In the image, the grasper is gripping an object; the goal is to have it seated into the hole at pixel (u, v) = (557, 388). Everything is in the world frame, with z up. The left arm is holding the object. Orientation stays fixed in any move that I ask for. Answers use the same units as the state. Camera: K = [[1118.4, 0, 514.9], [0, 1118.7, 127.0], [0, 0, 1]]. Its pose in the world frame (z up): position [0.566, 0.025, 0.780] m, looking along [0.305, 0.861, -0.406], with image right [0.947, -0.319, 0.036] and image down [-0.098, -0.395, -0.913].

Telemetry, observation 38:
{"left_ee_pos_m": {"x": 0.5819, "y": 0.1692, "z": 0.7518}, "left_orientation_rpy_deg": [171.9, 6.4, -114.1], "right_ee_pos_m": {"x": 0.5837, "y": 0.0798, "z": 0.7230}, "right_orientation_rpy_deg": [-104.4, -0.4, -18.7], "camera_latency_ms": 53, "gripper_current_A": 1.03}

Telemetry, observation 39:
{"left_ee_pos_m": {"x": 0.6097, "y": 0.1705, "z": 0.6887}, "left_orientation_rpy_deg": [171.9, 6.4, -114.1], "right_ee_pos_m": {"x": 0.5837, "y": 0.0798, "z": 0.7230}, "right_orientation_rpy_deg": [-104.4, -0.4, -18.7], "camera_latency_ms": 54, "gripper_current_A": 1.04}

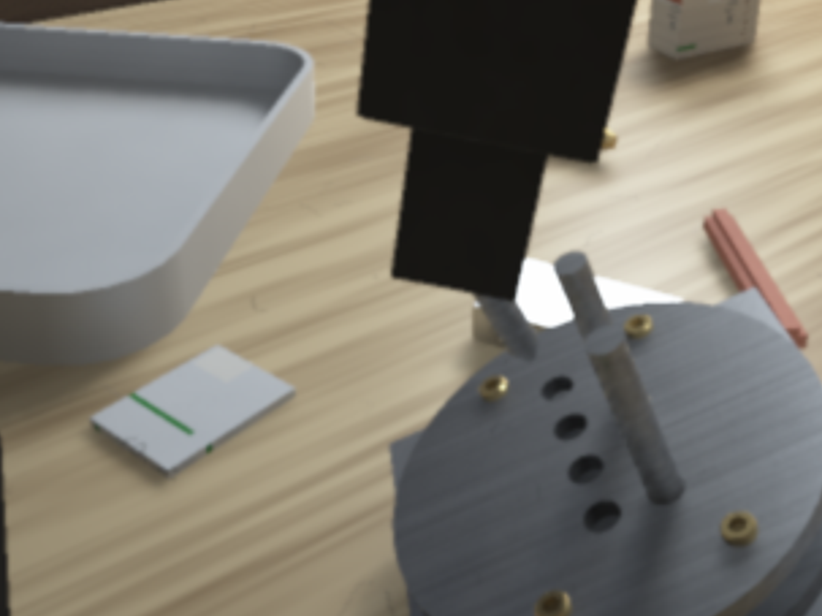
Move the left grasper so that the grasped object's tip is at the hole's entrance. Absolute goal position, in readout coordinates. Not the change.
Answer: {"x": 0.6158, "y": 0.1731, "z": 0.6791}
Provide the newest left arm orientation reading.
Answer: [171.9, 6.4, -114.1]
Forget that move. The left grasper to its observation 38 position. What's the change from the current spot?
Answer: {"x": -0.0278, "y": -0.0013, "z": 0.0631}
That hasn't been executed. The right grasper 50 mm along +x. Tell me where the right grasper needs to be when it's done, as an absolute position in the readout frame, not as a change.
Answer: {"x": 0.6337, "y": 0.0798, "z": 0.7230}
